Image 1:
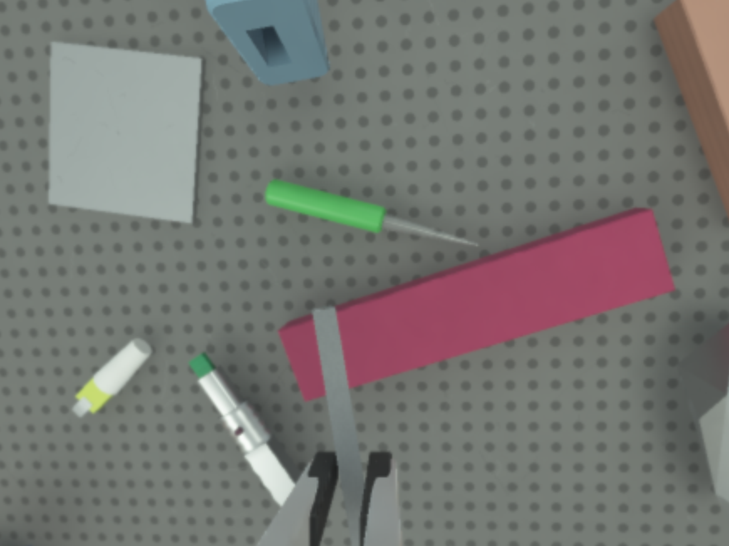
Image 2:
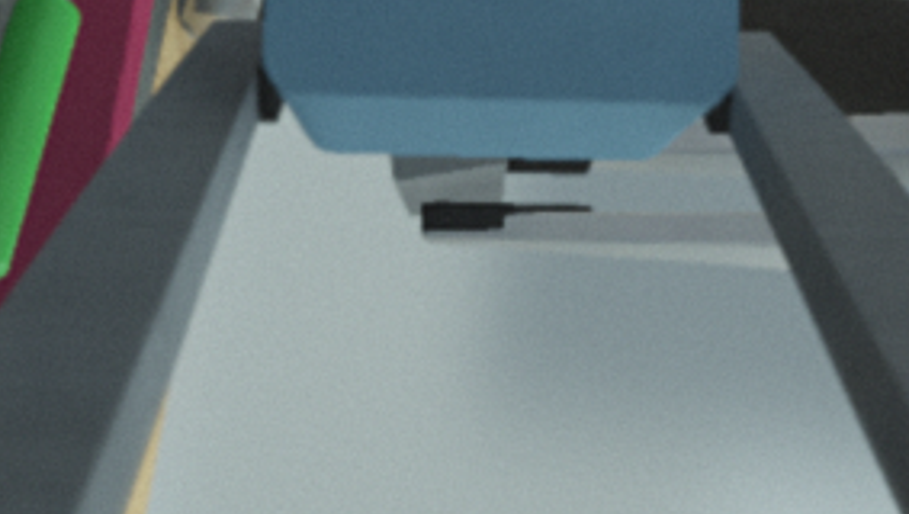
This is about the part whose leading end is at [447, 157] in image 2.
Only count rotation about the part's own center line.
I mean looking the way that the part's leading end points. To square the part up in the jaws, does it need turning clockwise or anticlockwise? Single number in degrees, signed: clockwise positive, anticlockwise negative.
-10.0
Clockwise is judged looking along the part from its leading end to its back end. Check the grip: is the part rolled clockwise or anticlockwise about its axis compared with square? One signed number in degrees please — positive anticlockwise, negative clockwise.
10.0
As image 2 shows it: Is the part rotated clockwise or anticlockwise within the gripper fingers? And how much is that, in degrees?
10.0 deg anticlockwise
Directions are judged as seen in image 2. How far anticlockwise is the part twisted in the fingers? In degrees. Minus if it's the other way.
10.0
